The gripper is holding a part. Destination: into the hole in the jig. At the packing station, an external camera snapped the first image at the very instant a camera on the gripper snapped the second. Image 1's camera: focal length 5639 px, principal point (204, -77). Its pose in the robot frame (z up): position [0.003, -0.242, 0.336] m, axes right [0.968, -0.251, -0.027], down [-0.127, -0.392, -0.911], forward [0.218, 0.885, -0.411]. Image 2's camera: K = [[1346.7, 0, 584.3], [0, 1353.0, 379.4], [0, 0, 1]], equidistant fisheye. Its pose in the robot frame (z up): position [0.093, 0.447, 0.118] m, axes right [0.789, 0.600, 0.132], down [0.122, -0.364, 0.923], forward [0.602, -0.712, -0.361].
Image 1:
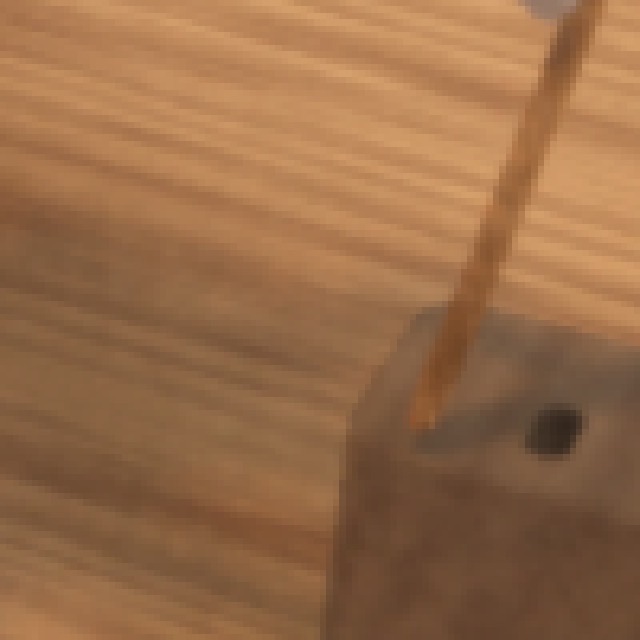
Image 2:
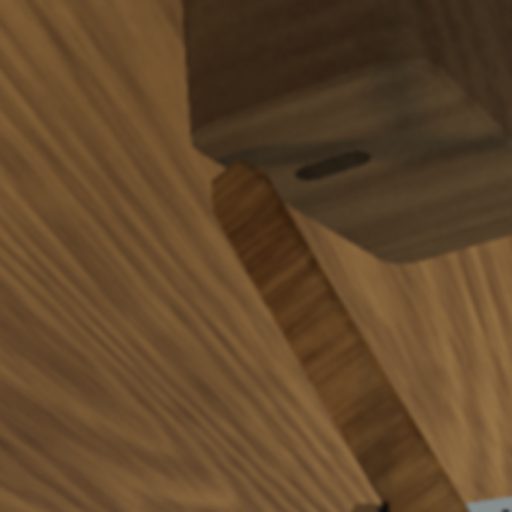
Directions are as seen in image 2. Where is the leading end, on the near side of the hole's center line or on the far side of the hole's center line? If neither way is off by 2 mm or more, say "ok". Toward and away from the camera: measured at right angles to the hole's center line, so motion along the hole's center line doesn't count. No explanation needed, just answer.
Near side
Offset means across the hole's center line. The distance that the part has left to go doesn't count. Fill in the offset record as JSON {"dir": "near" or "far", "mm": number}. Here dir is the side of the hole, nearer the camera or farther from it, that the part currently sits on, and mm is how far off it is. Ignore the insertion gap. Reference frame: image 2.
{"dir": "near", "mm": 7.3}
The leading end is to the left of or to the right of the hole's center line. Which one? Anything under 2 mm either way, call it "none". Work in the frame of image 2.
Left
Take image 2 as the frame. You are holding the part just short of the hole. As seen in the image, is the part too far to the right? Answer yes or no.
No
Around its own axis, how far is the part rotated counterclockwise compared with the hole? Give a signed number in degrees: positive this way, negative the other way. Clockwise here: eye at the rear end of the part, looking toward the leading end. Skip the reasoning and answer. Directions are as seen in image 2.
-1
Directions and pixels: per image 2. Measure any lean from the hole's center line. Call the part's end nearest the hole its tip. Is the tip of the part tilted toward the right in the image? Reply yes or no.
no
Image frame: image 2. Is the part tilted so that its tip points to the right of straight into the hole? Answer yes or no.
no
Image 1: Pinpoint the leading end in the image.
(420, 426)
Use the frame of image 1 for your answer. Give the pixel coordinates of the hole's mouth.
(554, 431)
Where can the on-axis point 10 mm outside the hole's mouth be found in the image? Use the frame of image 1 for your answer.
(566, 357)
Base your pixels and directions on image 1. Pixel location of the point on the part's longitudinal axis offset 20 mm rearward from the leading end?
(483, 266)
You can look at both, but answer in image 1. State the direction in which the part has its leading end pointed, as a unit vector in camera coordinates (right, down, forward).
[-0.35, 0.92, 0.15]
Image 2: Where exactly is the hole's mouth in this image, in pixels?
(332, 166)
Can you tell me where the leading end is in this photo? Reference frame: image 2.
(227, 171)
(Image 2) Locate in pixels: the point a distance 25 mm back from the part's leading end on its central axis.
(312, 319)
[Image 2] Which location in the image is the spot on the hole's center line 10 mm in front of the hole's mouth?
(340, 229)
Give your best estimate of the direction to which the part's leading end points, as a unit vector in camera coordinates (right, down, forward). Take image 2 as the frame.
[-0.54, -0.83, 0.17]
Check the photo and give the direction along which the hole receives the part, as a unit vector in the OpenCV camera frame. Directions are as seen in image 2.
[-0.17, -0.96, 0.23]
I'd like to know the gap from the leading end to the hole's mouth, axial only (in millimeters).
2.2
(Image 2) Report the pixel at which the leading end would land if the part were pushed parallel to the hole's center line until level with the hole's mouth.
(225, 157)
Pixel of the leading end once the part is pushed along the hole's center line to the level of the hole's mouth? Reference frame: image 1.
(418, 443)
